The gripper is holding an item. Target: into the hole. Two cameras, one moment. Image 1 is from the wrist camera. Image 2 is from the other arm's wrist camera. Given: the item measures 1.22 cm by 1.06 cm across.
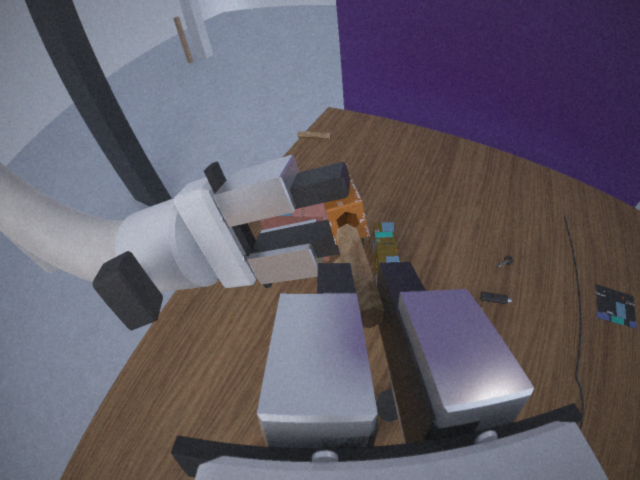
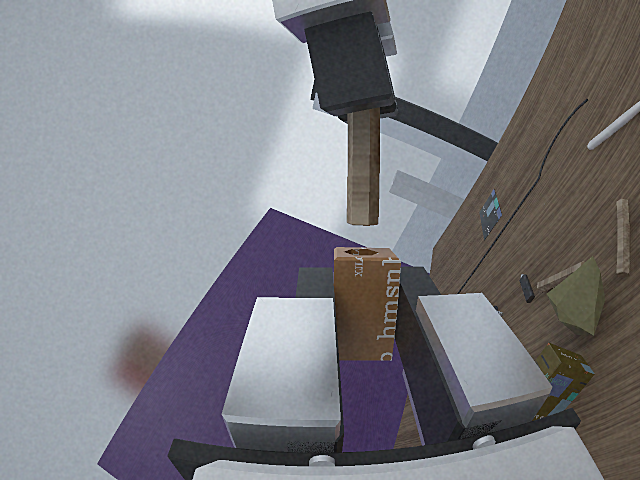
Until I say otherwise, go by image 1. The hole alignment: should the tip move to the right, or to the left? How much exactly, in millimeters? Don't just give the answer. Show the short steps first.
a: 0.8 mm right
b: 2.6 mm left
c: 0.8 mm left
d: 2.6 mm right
Tip at [346, 233], hole at [347, 221]
Gap along the axis ≈ 11.2 mm
Pushed straight in, it lands at [343, 222]
Its miss has a component of 4.6 px to the left
Scale that way ≈ 1.77 px/mm
Offset = 4.6 / 1.77 = 2.6 mm
=> d

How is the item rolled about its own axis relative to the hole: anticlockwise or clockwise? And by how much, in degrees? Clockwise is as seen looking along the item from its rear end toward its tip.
14° clockwise

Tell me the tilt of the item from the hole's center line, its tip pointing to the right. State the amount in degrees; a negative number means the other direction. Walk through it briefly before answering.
Tip at [346, 233]
50 mm back along its center line: [364, 298]
If it were straight, that would be at [364, 298]
The difference has a component of 0.0 px to the left
At about 2.47 px/mm, that's 0.0 / 2.47 = 0.0 mm
Its rear end leans asin(0.0 / 50) = 0° that way
=> 0

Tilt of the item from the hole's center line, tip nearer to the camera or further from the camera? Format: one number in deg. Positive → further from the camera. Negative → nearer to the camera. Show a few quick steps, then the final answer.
If it were straight, the item would be seen about 33° from end-on
It's seen about 33° from end-on
Its rear end leans 33 - 33 = 0°
=> 0

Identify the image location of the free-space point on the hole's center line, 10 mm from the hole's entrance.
[350, 231]

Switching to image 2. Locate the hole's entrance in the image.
[361, 252]

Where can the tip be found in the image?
[362, 224]

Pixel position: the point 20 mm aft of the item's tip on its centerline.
[363, 170]

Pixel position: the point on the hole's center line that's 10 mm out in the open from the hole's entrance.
[362, 226]

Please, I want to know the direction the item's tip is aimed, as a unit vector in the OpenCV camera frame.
[-0.01, 0.99, 0.17]

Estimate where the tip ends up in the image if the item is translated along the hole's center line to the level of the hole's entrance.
[361, 253]
